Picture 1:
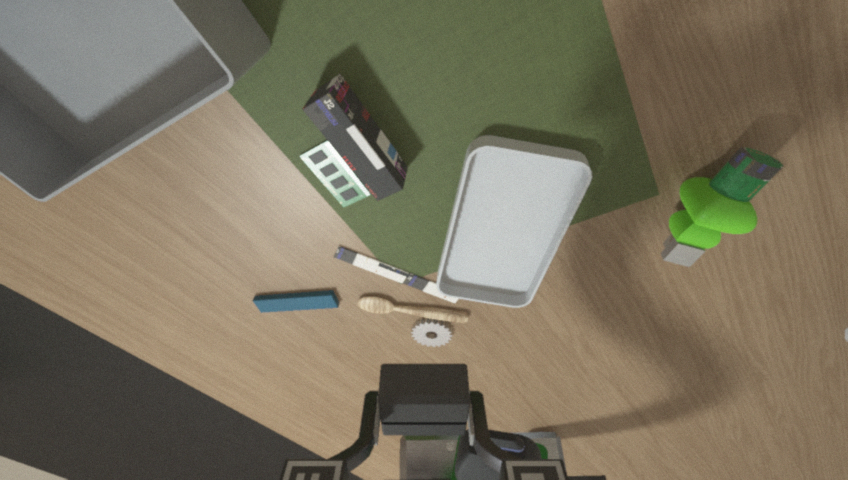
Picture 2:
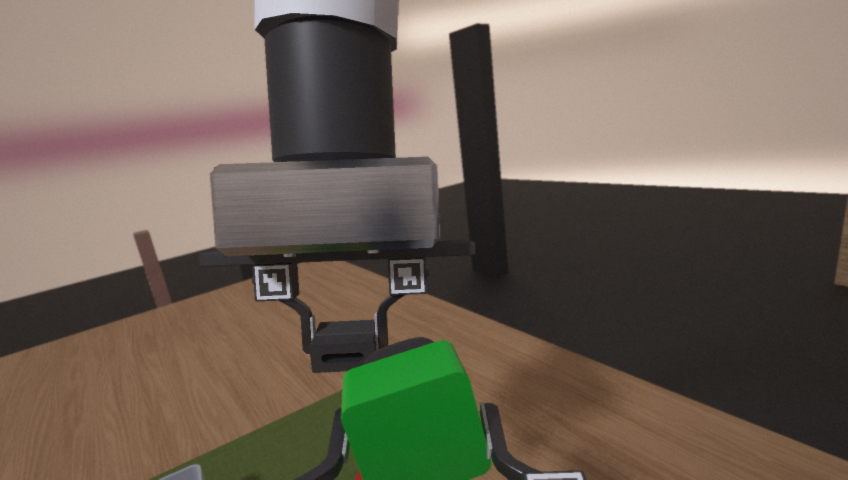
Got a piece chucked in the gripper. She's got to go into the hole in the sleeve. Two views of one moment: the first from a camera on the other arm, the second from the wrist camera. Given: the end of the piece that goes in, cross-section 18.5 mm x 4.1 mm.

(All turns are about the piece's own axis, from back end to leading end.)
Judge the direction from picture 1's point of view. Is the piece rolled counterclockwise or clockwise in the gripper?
Clockwise
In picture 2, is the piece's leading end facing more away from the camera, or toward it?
Away
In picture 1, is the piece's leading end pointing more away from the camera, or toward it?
Toward
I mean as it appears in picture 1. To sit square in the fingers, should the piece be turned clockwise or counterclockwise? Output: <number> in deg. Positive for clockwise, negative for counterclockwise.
-14
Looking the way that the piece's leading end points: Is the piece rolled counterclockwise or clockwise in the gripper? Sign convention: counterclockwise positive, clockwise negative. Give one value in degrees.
14
